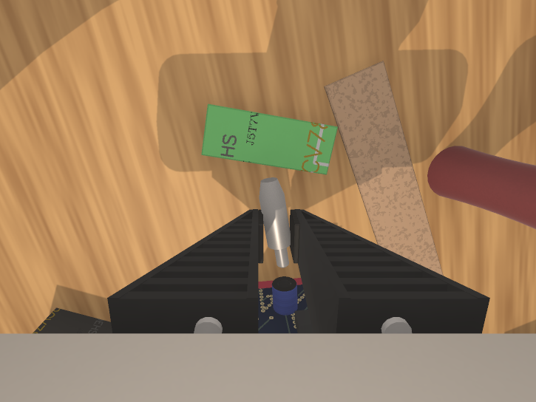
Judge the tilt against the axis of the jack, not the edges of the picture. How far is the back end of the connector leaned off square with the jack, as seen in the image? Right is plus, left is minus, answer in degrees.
-6.0°
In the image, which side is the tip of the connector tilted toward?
Right
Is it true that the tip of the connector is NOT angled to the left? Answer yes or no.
yes
